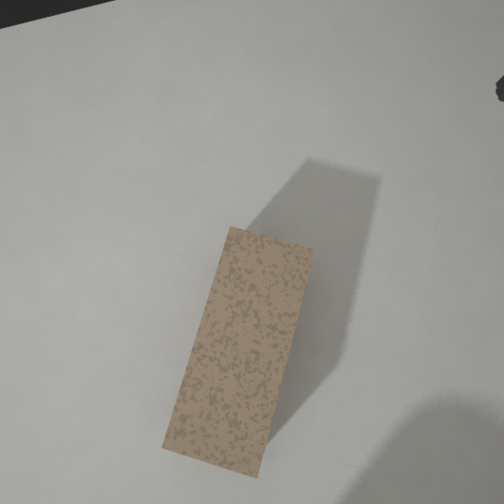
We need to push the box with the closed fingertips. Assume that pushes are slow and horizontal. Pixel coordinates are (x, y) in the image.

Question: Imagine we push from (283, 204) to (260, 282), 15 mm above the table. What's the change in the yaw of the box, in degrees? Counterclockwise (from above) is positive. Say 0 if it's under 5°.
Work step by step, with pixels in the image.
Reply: In the image, it goes mostly down.
The center of mass is at (240, 346).
The push's line passes through the center of mass.
Pushing down, through the center of mass, slides it with almost no turn.
Answer: 0
